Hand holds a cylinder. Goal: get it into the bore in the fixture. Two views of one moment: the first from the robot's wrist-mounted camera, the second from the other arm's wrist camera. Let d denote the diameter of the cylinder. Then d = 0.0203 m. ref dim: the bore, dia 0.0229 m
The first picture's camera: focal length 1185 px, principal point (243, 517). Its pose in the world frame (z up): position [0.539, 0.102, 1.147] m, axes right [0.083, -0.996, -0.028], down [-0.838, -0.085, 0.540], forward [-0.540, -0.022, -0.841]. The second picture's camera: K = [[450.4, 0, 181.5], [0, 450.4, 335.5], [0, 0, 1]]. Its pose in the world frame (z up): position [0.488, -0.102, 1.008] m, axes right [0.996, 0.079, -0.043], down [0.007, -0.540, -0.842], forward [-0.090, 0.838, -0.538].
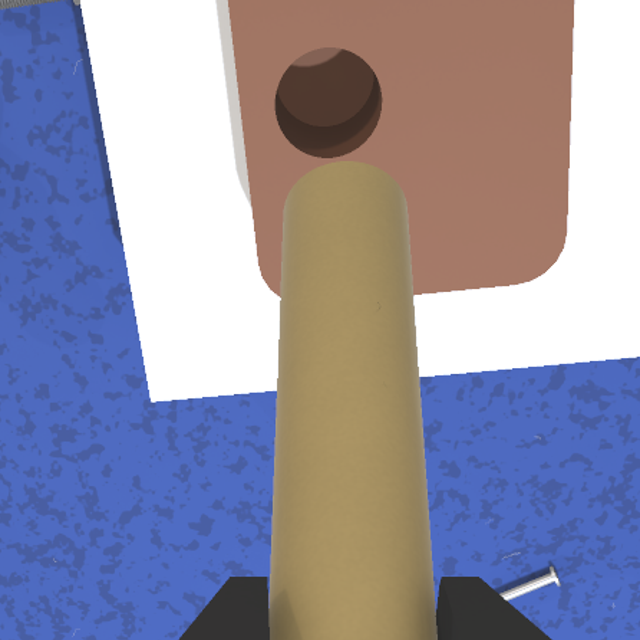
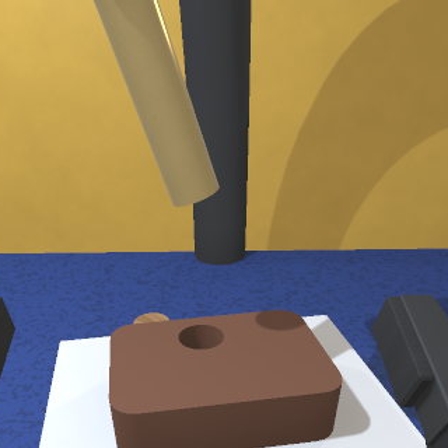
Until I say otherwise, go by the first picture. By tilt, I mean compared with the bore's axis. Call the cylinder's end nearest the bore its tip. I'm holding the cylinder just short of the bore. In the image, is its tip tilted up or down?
Up
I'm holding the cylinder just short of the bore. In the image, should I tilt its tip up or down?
Down
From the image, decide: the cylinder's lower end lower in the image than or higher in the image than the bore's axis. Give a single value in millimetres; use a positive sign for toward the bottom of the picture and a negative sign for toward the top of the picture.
0.9
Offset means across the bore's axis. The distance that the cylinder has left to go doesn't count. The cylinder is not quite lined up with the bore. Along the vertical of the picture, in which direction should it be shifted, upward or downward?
Upward
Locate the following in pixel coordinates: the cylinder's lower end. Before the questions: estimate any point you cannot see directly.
(345, 214)
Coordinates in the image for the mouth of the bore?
(328, 104)
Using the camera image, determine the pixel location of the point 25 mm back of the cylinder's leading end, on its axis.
(346, 316)
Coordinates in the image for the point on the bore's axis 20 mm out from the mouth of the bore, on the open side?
(331, 128)
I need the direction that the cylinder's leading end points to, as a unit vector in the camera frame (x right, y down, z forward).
[0.04, -0.78, 0.63]
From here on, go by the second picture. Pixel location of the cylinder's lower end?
(195, 195)
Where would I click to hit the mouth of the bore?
(201, 336)
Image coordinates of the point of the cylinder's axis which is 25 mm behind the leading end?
(173, 134)
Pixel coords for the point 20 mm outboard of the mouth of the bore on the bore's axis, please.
(200, 301)
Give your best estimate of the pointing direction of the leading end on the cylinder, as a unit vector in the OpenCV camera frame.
[0.35, 0.80, 0.49]
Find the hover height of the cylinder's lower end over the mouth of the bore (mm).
69.5
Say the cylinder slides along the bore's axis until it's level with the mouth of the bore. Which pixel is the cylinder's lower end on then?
(199, 337)
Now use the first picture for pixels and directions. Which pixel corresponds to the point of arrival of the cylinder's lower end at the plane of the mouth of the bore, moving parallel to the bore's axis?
(330, 108)
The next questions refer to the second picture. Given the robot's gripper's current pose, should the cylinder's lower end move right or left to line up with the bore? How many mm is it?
0.9 mm right
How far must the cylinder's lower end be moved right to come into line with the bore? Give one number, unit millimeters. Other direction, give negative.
0.9
